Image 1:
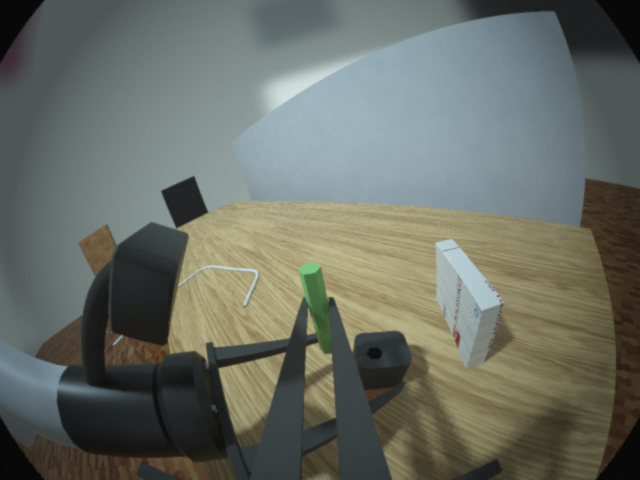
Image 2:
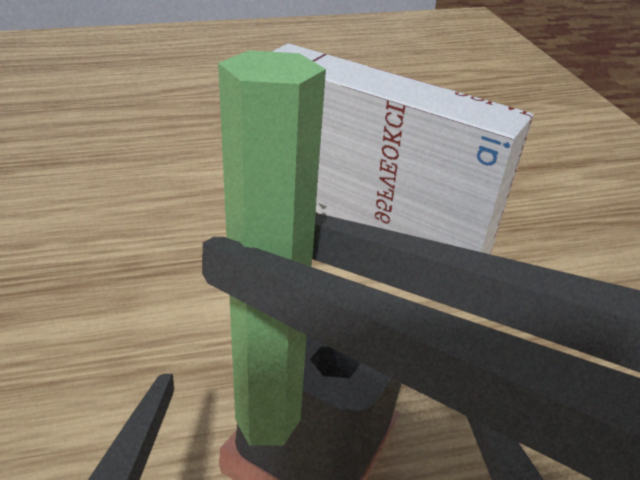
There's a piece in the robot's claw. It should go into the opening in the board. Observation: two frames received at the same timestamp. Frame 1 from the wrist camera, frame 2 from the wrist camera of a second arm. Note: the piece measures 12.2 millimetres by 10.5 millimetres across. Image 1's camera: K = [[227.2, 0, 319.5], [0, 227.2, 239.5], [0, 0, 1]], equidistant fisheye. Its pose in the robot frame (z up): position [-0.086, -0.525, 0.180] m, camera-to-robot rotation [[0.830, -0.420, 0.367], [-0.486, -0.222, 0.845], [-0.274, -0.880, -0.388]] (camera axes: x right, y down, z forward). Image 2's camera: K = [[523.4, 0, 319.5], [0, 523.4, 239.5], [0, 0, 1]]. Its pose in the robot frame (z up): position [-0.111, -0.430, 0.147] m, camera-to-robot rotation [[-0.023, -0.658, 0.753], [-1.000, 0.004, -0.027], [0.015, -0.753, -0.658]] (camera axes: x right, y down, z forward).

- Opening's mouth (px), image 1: [374, 353]
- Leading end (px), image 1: [329, 348]
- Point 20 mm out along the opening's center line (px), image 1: [379, 335]
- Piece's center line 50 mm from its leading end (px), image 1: [315, 292]
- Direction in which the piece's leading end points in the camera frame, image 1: [0.18, 0.90, 0.40]
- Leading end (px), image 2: [267, 419]
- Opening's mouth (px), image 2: [335, 361]
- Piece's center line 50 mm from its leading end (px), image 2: [270, 190]
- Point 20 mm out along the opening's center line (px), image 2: [348, 295]
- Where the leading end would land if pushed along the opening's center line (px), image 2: [262, 455]
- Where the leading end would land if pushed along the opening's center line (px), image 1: [328, 356]
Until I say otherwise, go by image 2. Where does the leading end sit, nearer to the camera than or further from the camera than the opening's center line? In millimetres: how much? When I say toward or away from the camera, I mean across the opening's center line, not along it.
Nearer, 32 mm
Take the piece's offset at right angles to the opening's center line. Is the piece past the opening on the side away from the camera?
No
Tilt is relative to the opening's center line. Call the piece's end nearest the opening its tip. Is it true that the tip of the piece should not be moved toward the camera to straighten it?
No
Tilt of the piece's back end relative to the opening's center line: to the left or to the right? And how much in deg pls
Left, 4°
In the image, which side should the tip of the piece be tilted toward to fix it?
Left
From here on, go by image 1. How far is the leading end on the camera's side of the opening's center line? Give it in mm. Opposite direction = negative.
+8
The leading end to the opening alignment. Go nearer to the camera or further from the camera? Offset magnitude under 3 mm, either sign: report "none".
Further
